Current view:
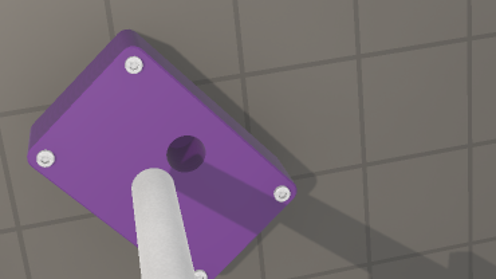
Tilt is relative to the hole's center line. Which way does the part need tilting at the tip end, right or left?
Left
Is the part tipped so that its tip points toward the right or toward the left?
Its tip points toward the right.
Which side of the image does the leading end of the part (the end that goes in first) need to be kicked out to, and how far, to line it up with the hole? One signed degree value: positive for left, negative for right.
2°
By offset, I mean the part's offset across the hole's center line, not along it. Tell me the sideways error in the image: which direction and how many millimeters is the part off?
Left, 13.4 mm
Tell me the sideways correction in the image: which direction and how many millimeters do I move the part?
Right, 13.4 mm
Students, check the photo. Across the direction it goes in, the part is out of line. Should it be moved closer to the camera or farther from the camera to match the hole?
Farther
